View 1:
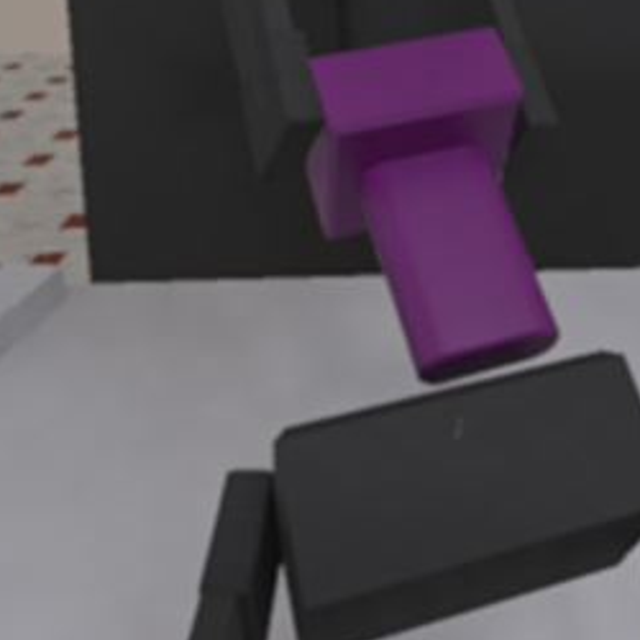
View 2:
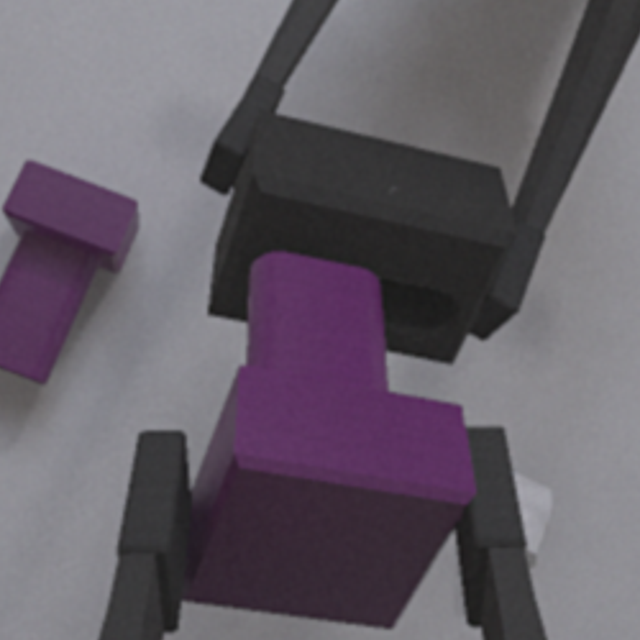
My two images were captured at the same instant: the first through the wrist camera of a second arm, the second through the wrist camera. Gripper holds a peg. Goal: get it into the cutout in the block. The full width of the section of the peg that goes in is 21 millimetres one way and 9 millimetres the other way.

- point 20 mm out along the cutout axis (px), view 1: (349, 314)
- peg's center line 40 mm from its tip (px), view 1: (407, 131)
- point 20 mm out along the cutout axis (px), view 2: (403, 398)
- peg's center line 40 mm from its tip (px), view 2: (320, 504)

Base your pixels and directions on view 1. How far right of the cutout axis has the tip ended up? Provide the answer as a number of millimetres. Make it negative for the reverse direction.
+17.3

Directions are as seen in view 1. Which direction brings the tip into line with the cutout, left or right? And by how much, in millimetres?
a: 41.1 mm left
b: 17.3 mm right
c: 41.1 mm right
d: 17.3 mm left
d
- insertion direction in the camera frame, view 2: [-0.03, -0.49, 0.87]
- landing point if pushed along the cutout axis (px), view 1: (504, 399)

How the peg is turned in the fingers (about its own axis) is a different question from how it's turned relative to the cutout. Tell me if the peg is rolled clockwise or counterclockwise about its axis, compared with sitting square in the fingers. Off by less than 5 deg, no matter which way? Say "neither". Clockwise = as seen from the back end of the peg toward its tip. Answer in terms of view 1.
clockwise

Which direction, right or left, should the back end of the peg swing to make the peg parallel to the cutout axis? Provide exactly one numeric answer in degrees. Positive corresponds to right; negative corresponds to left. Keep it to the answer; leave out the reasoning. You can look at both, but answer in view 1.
+2

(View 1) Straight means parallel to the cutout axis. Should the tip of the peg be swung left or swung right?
It should be swung left.
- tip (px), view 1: (491, 359)
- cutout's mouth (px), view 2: (394, 306)

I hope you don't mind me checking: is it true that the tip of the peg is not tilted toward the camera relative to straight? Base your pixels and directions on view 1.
No

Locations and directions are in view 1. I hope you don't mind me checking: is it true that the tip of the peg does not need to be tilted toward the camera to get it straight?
Yes
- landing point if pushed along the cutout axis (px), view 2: (315, 254)
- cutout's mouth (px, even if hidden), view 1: (383, 448)

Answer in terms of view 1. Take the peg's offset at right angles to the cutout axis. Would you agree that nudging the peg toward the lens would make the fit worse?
Yes
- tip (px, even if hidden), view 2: (315, 278)
